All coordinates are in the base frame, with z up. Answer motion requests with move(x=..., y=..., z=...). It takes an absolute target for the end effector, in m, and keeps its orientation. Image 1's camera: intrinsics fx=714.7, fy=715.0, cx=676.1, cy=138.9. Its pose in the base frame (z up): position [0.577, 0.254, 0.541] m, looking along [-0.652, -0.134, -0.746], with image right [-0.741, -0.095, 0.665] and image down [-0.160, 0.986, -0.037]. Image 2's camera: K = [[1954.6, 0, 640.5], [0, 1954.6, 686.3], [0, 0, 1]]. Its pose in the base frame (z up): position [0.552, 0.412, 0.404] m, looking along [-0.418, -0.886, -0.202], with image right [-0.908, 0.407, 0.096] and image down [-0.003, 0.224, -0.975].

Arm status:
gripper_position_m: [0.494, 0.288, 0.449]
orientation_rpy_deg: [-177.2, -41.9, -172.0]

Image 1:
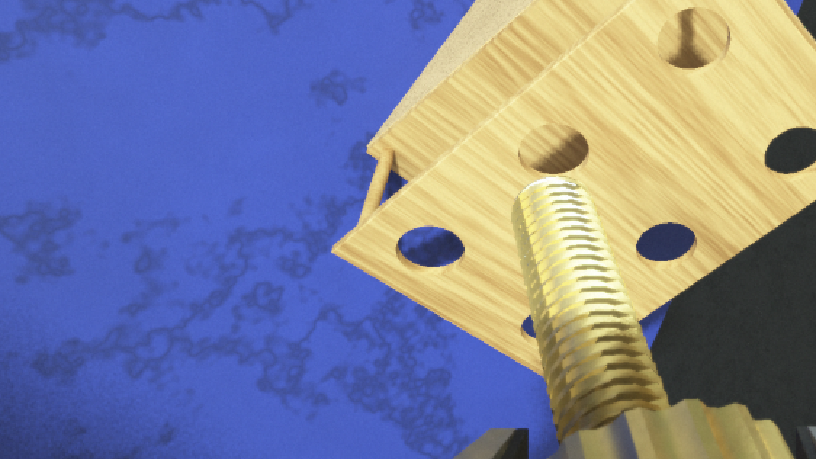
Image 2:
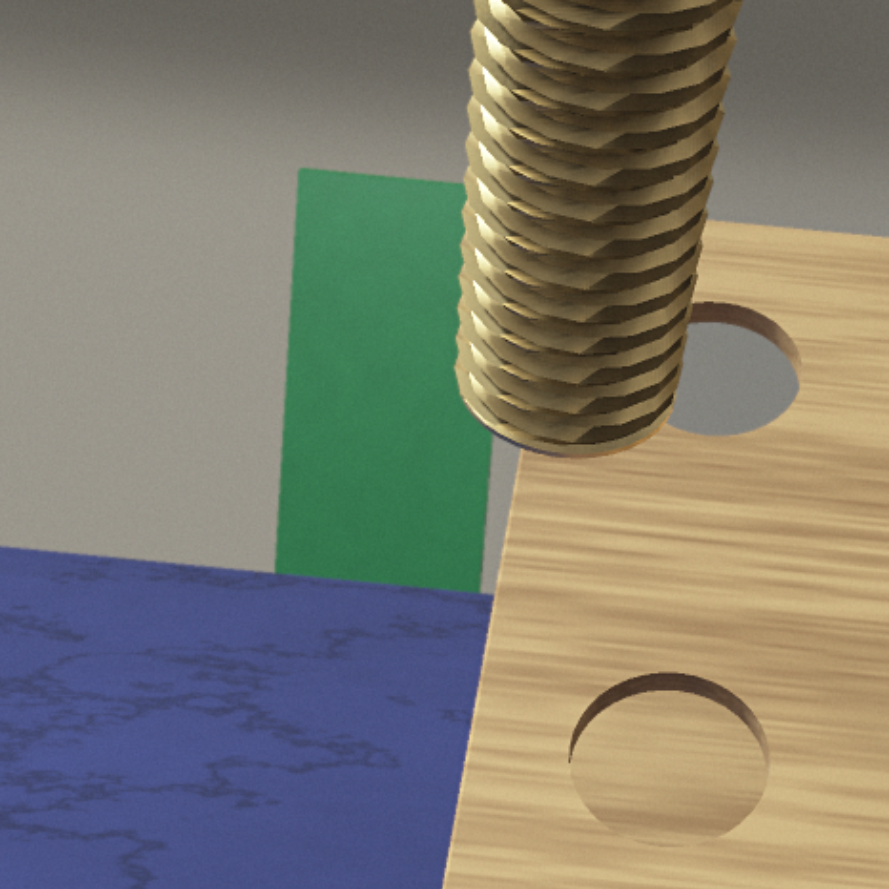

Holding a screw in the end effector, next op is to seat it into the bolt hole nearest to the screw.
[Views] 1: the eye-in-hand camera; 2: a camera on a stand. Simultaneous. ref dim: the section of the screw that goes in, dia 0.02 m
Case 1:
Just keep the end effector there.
move(x=0.494, y=0.288, z=0.449)
